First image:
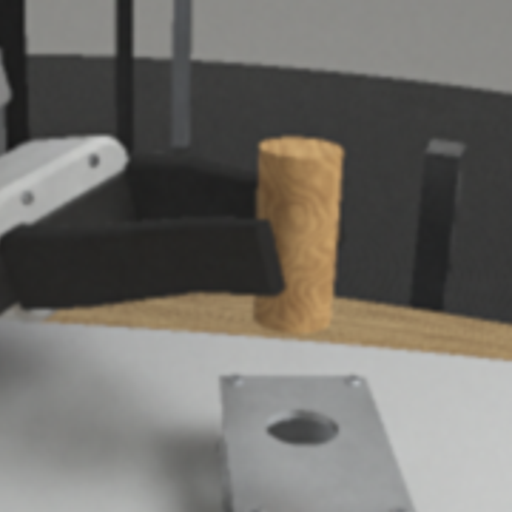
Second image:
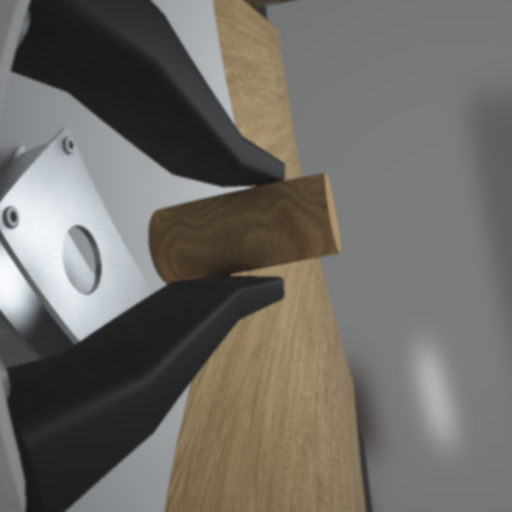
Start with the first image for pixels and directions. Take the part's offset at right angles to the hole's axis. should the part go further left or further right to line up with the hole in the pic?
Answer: further right

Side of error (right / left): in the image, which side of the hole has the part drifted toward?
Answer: Left
